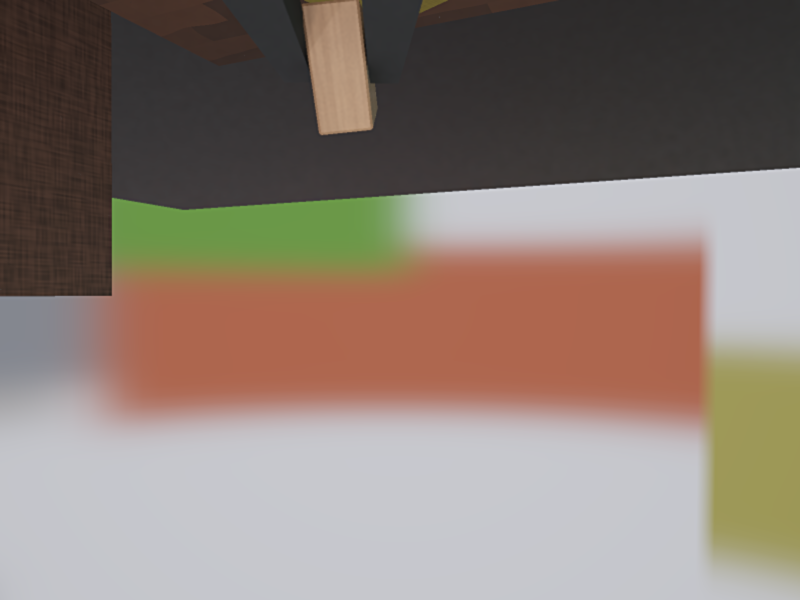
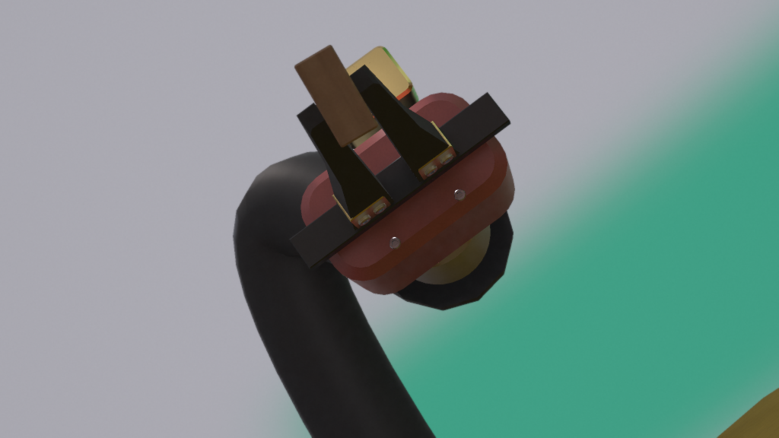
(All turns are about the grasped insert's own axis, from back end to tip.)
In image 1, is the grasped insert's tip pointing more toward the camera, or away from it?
Away
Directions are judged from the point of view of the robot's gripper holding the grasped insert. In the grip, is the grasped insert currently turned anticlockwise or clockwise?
Anticlockwise
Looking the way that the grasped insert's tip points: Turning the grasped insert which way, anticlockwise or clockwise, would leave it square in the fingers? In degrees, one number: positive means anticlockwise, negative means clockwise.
-6.3
